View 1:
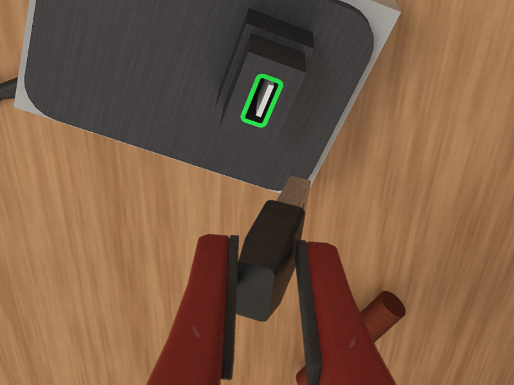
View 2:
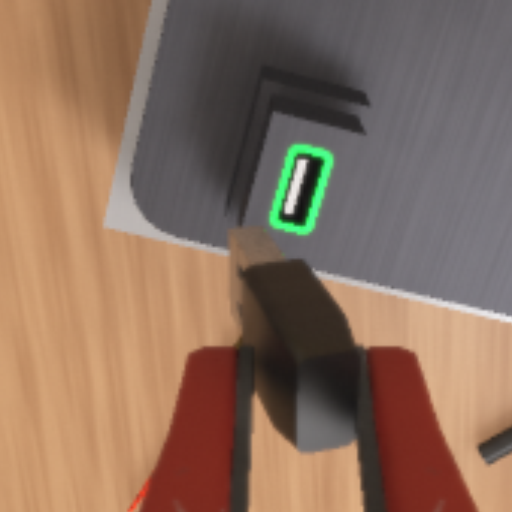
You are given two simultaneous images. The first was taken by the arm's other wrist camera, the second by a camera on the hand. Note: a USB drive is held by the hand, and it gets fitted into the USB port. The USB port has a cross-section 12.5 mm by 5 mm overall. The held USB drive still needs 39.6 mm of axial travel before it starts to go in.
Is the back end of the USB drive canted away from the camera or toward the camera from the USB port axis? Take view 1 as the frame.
Toward

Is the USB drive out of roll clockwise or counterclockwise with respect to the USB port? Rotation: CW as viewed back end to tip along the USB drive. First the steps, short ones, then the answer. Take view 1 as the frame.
Across its tip, its midline runs from [286, 199] to [307, 204]
Matched to the USB port, that would run from [287, 197] to [306, 207]
So it's rolled about 15° counterclockwise
=> Counterclockwise

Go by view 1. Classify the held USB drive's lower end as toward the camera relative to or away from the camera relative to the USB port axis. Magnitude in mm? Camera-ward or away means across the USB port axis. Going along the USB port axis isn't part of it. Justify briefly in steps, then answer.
View 1: tip at [296, 202], USB port at [261, 101]
View 2: tip at [245, 269], USB port at [300, 189]
Let g be the gap along the axis, d the offset away from view 1's camera, and s the offset to the right in view 1
s ≈ 8.6 mm
In view 1 it looks 20.3 mm out along the axis: 0.45 g + 0.89 d - 0.05 s = 20.3
In view 2 it looks 8.8 mm out along the axis: 0.32 g - 0.95 d - 0.06 s = 8.8
Solving: g = 39.3 mm, d = 3.4 mm
=> Away, 3.4 mm
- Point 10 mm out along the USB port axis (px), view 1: [260, 119]
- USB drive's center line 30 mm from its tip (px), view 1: [254, 290]
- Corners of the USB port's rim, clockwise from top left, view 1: [260, 77], [279, 83], [262, 124], [244, 118]
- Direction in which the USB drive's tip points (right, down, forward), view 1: [0.30, -0.47, 0.83]
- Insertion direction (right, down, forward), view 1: [0.04, -0.57, 0.82]
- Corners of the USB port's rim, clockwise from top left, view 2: [296, 150], [326, 157], [305, 227], [276, 220]
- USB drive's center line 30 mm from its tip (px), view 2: [325, 399]
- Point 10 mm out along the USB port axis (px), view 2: [304, 209]
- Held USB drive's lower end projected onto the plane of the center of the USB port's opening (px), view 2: [246, 175]
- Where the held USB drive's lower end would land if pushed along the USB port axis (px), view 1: [294, 113]
